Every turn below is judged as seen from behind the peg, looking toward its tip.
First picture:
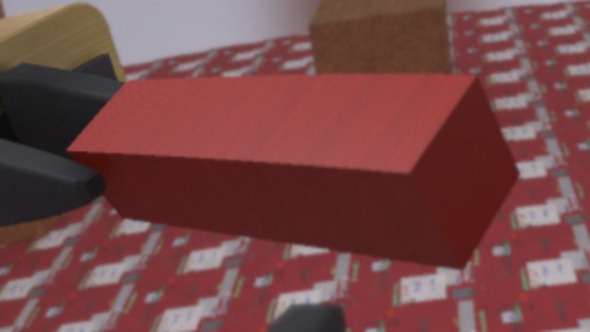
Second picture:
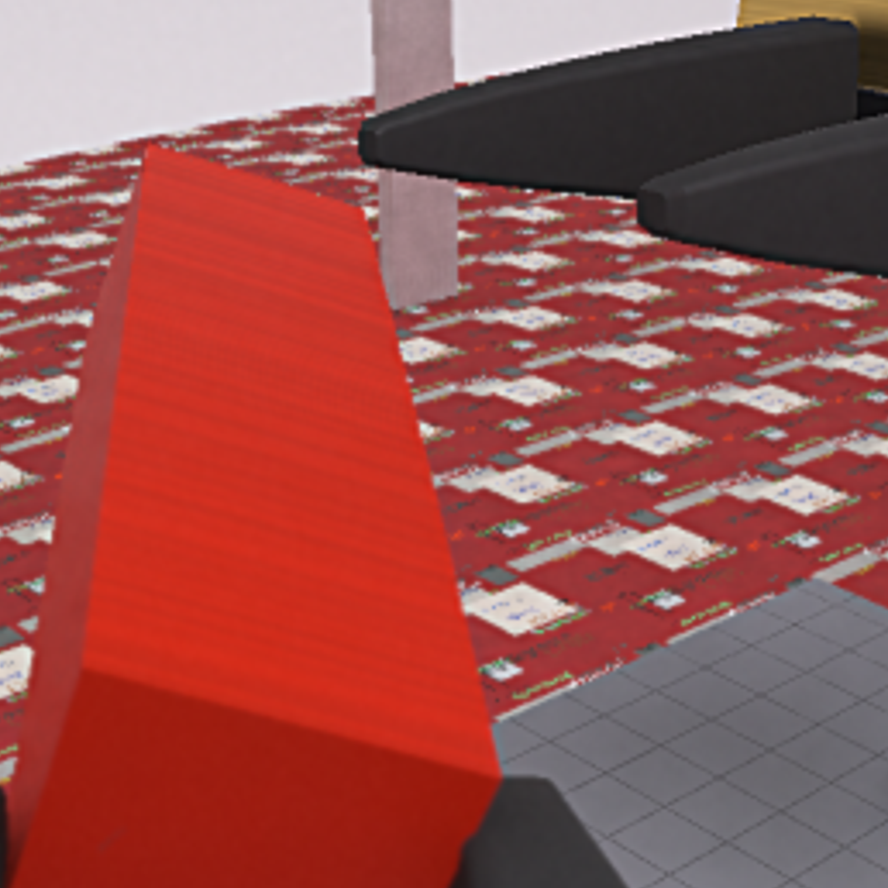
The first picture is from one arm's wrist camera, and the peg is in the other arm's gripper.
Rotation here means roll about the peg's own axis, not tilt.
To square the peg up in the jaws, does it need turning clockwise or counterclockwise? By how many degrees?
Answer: counterclockwise, 18°

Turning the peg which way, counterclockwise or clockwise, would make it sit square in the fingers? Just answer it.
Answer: counterclockwise

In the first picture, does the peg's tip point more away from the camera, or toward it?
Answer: toward
